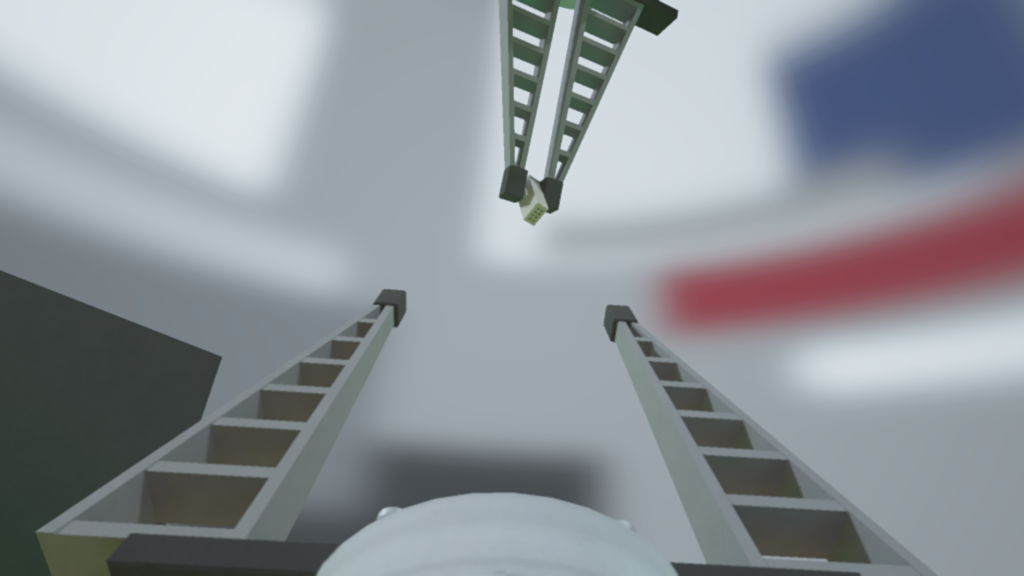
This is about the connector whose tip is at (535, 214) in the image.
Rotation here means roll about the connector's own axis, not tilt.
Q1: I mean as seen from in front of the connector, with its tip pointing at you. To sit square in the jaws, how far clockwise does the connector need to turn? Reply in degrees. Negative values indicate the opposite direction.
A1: -15
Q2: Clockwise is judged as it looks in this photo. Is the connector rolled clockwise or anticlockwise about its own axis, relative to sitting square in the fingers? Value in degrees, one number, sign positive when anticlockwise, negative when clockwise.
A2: -15
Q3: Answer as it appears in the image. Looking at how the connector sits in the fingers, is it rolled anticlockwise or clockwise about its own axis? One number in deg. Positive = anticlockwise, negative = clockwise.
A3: -15
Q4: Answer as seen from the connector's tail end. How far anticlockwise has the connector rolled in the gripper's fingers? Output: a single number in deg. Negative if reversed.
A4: 15
